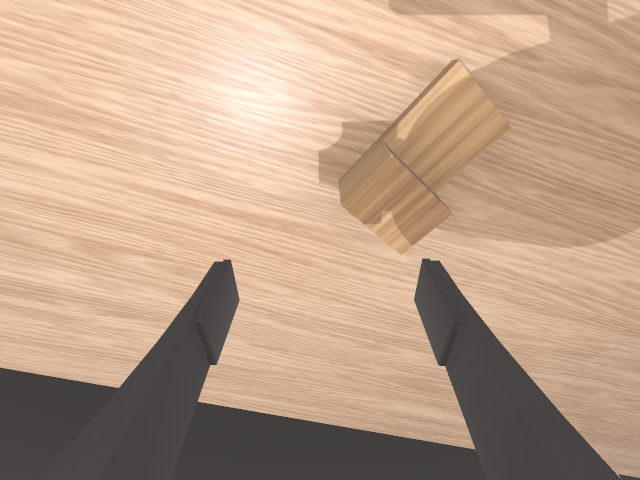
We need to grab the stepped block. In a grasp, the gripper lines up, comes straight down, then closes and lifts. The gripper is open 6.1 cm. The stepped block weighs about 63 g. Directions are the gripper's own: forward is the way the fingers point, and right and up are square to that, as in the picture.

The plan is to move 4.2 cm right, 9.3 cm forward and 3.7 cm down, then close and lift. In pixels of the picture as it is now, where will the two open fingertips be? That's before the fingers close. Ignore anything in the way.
(342, 233) and (433, 233)

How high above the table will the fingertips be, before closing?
2.0 cm

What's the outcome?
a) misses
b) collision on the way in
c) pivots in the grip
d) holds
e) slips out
e

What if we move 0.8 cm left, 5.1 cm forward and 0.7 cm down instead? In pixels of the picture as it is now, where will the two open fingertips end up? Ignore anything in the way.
(248, 226) and (370, 225)

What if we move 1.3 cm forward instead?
(244, 258) and (408, 257)

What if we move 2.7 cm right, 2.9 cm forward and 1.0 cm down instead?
(318, 255) and (458, 254)

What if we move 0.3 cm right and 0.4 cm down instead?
(247, 288) and (425, 288)
